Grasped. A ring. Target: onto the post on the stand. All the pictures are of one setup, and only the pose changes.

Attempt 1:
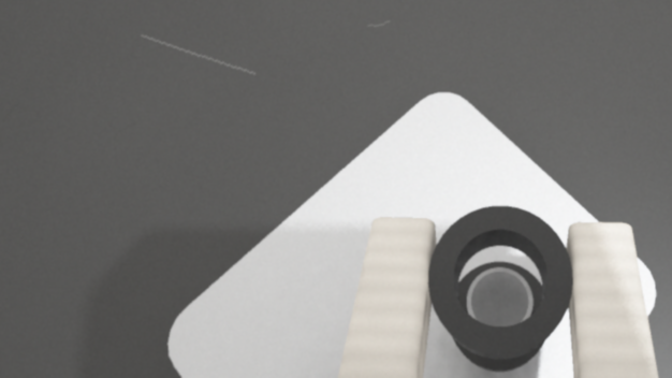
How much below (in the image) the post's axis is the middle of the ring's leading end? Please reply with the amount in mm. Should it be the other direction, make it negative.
-0.6
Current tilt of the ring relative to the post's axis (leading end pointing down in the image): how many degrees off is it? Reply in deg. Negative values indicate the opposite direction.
0
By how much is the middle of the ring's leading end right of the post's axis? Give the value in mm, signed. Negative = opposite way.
0.0
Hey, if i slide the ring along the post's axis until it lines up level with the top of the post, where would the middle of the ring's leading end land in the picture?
[500, 296]

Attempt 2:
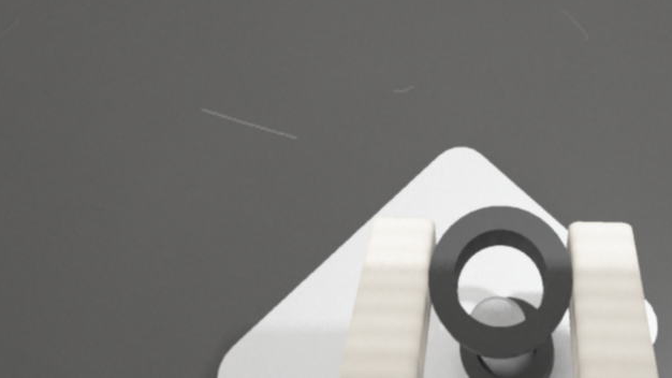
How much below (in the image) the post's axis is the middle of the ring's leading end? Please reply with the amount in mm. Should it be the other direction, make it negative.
-0.3
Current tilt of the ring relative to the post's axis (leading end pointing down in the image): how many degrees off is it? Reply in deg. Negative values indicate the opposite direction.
-6
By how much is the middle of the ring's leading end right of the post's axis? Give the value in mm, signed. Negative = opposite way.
2.9
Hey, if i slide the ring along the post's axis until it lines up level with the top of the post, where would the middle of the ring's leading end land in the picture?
[513, 323]
